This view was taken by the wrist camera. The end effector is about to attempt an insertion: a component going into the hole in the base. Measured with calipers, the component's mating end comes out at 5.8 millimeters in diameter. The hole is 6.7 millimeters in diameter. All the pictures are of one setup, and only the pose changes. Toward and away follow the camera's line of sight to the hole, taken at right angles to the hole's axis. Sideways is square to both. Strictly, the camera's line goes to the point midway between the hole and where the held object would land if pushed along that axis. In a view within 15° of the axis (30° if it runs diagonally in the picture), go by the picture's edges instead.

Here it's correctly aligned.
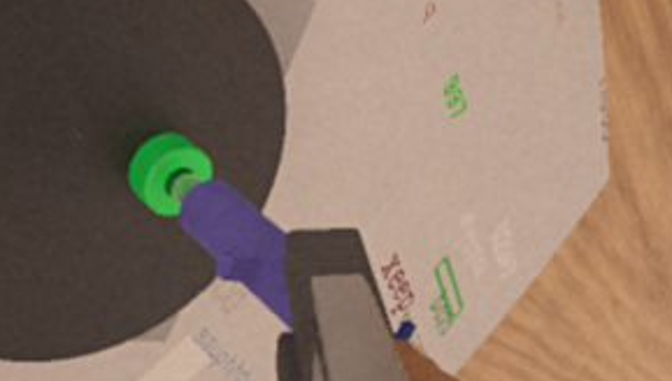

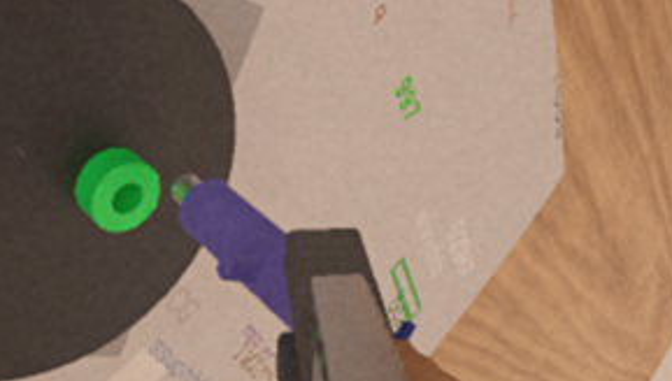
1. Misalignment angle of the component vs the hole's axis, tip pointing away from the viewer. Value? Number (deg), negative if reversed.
3

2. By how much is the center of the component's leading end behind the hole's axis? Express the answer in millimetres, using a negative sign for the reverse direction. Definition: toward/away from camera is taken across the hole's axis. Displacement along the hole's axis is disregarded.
6

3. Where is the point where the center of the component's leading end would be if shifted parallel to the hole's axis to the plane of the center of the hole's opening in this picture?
[176, 180]

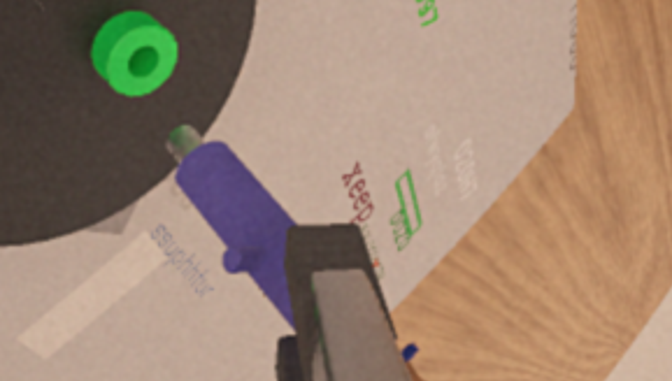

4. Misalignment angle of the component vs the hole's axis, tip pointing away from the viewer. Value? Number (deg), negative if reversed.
-8

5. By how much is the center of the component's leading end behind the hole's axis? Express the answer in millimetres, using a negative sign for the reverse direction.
8

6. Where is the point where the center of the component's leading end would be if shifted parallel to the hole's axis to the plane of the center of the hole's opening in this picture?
[147, 104]

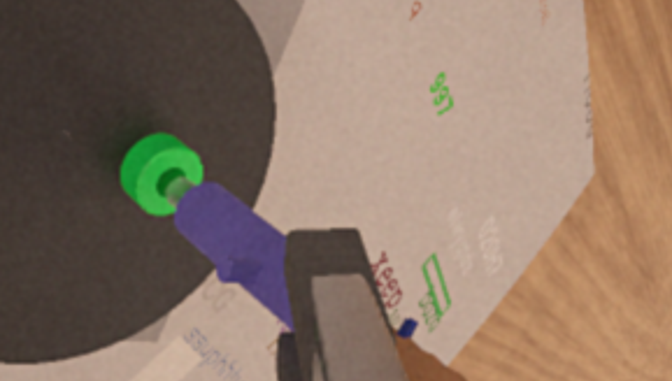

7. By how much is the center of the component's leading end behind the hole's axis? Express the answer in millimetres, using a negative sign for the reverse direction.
0

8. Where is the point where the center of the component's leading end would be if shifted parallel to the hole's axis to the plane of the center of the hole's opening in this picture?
[171, 184]

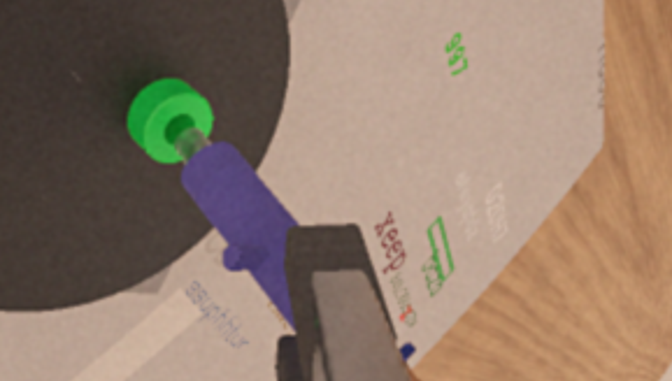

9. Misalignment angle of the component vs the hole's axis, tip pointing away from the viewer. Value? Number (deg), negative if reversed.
-8

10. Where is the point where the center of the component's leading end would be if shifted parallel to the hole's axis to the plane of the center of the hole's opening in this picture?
[178, 131]

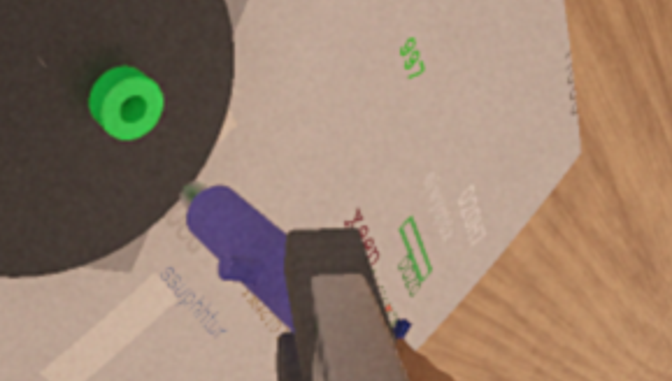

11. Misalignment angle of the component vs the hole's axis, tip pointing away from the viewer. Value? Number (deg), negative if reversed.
4

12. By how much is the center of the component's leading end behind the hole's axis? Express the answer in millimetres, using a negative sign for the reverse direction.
5

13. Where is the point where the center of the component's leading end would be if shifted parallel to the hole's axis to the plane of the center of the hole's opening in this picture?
[132, 136]

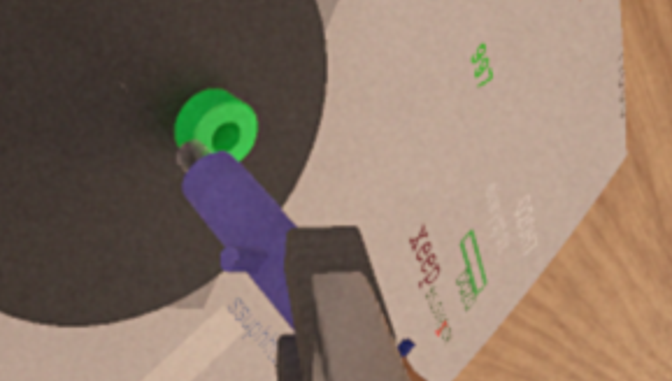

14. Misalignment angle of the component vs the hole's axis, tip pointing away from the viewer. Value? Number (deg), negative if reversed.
-7

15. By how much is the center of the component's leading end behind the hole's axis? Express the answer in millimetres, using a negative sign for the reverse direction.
-5

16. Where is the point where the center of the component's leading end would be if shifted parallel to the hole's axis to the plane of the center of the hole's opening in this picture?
[187, 150]

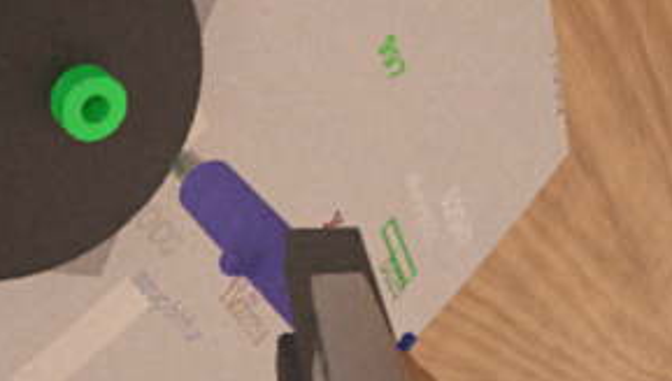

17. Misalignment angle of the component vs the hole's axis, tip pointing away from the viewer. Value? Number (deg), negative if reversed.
-6

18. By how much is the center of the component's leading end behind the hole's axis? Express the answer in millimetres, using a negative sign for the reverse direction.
5

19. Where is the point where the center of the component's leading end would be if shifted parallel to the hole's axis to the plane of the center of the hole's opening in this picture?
[122, 109]
